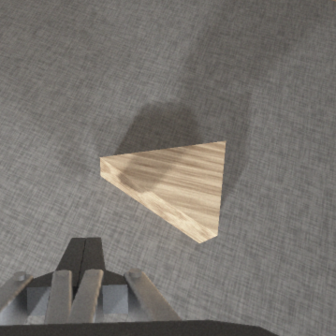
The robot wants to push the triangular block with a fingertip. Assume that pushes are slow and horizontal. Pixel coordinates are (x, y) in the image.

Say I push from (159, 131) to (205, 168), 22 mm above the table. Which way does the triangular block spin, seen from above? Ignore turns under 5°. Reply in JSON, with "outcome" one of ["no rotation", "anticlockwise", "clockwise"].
{"outcome": "clockwise"}

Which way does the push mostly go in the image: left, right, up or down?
right
